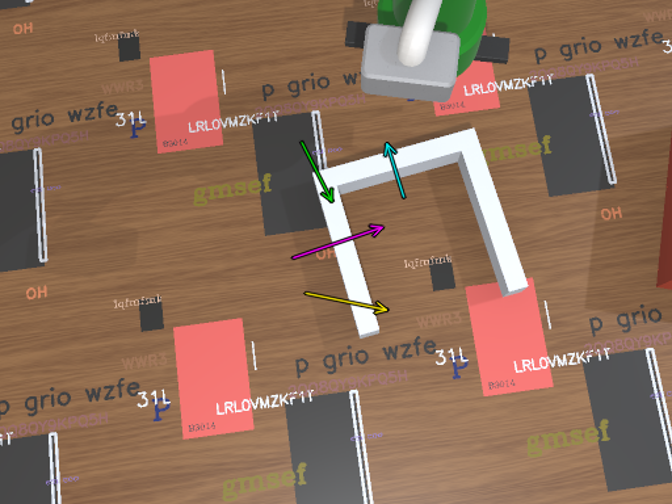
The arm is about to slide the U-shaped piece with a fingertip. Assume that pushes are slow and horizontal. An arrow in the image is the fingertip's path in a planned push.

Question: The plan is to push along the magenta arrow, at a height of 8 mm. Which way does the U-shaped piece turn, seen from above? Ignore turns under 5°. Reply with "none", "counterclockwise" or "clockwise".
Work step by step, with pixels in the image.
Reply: The push goes from (293, 257) to (382, 227).
In the image, it goes mostly right.
The center of mass is at (411, 213).
The push's line passes through the center of mass.
Pushing right, through the center of mass, slides it with almost no turn.
Answer: none
